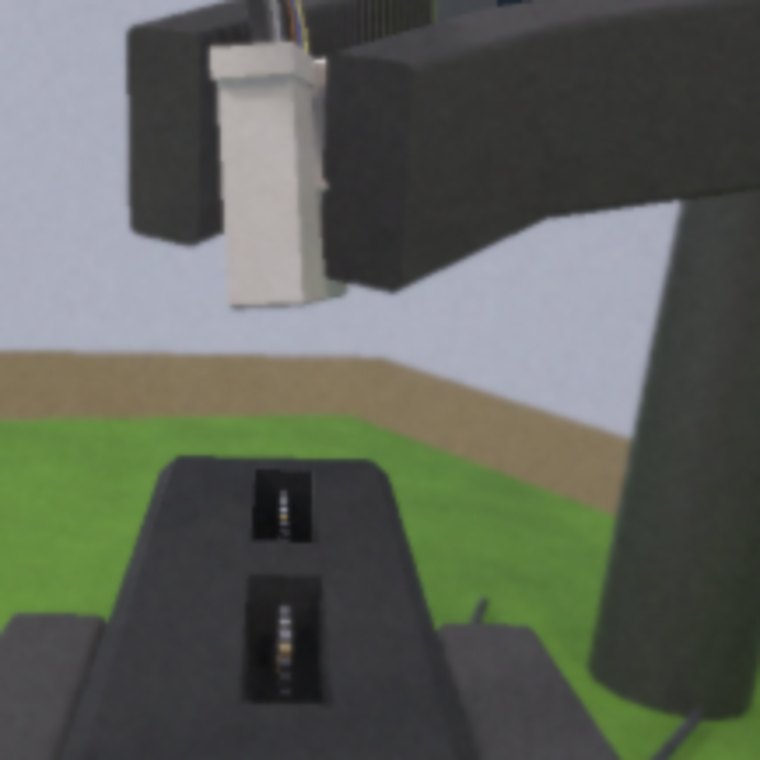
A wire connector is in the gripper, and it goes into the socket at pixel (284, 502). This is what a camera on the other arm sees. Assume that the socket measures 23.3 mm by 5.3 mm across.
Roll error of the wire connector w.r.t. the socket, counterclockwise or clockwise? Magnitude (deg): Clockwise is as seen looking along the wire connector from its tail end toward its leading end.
10 degrees clockwise

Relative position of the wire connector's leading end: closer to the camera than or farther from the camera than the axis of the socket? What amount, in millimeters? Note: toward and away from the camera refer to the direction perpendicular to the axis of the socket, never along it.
15.2 mm closer

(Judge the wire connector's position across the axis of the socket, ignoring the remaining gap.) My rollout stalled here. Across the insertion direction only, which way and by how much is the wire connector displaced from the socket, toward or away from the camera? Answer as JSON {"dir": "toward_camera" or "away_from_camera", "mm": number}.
{"dir": "toward_camera", "mm": 15.2}

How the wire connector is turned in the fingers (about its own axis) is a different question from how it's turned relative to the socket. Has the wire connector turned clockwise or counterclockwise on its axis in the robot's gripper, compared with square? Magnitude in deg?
21 degrees counterclockwise

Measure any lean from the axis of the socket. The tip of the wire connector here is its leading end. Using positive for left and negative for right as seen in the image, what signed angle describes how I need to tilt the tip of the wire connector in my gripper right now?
4°

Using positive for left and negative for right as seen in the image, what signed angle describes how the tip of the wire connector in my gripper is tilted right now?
-4°

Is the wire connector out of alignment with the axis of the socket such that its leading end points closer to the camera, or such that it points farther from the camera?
closer

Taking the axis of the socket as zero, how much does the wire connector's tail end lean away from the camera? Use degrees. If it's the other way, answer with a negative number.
5

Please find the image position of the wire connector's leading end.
(294, 301)

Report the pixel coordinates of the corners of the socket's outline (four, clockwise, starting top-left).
(255, 469), (312, 470), (318, 542), (250, 541)

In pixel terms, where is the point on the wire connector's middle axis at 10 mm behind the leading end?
(288, 166)

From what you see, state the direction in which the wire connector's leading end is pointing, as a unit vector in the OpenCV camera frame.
[0.05, 1.00, 0.03]

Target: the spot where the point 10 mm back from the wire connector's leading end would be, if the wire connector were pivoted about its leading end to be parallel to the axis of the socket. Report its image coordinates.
(297, 165)

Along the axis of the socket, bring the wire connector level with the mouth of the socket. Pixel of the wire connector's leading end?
(289, 555)
